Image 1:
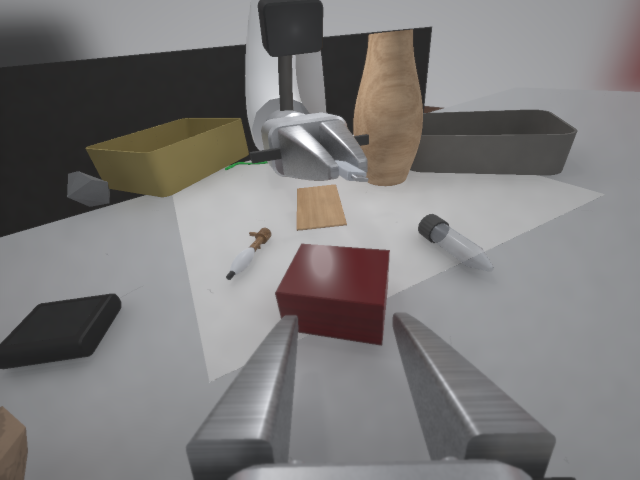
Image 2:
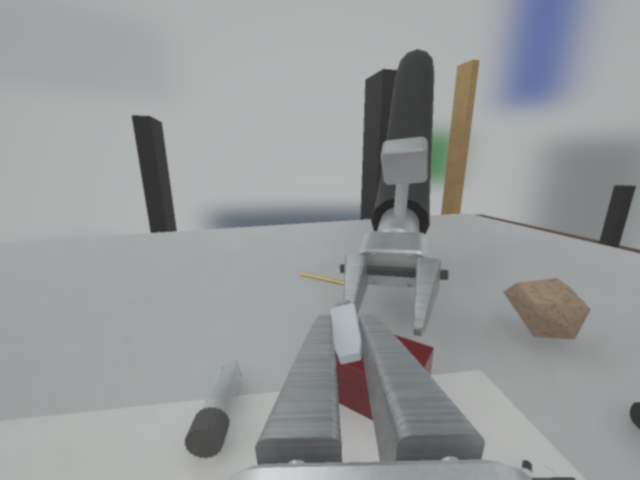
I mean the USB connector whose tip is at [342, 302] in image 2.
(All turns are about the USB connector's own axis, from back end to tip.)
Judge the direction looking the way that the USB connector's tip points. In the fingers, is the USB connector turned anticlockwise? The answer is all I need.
Yes

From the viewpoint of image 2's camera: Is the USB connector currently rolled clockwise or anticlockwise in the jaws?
Anticlockwise

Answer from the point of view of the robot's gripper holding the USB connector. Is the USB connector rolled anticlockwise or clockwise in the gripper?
Anticlockwise

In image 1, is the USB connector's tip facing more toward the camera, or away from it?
Toward

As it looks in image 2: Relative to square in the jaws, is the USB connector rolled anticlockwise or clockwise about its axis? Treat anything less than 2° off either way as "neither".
Anticlockwise
